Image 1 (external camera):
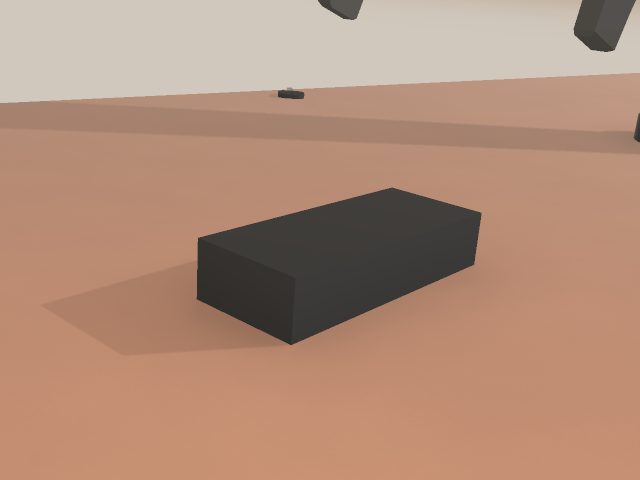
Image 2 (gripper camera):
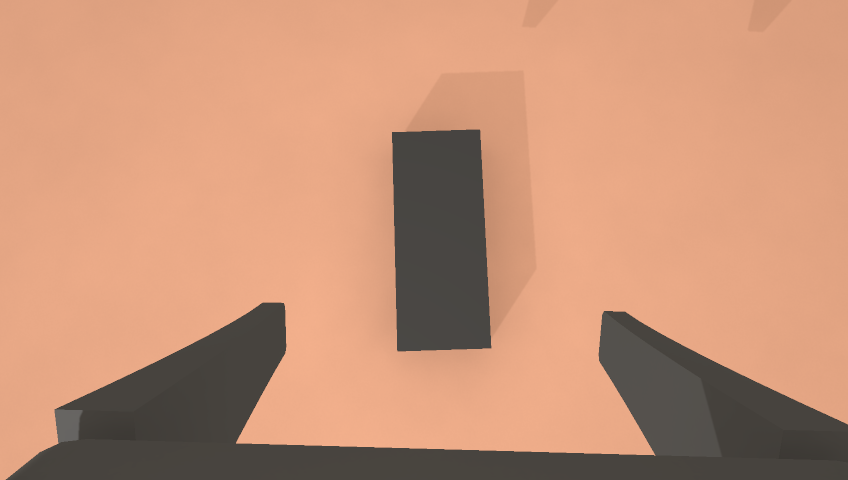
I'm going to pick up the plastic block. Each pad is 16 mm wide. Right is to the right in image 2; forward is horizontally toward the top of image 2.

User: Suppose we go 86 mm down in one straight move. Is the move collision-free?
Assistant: No
